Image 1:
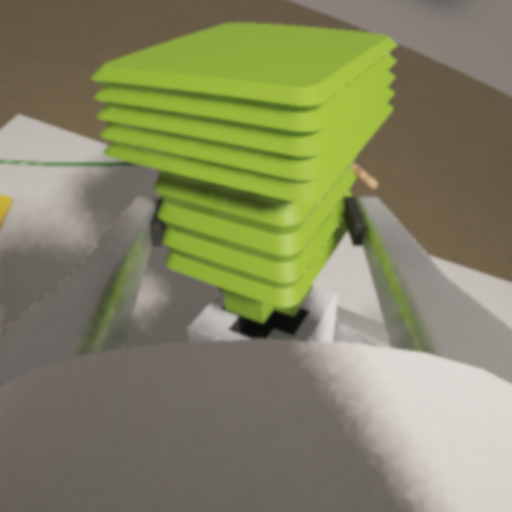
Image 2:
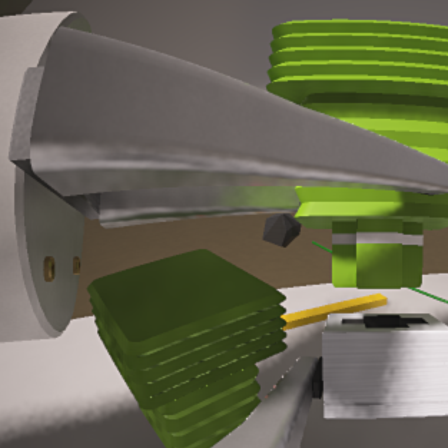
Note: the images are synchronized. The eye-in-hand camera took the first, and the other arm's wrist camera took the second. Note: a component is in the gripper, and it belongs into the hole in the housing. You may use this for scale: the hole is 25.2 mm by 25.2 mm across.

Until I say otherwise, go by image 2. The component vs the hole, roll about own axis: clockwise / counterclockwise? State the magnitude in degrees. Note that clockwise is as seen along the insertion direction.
0°

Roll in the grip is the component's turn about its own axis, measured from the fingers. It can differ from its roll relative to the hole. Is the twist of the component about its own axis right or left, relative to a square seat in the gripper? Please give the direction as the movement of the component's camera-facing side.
left

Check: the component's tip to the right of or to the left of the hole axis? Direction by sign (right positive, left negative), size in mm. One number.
-2.5

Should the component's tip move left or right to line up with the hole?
right

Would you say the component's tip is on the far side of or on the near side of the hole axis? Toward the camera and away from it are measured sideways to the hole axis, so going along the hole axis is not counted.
near side
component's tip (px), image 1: (265, 291)
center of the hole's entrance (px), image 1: (265, 310)
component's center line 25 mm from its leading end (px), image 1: (263, 219)
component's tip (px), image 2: (376, 286)
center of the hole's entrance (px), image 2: (384, 321)
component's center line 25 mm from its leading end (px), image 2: (376, 200)
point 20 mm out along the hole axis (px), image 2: (384, 253)
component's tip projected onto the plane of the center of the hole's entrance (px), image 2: (375, 321)
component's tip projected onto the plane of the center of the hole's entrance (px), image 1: (265, 317)
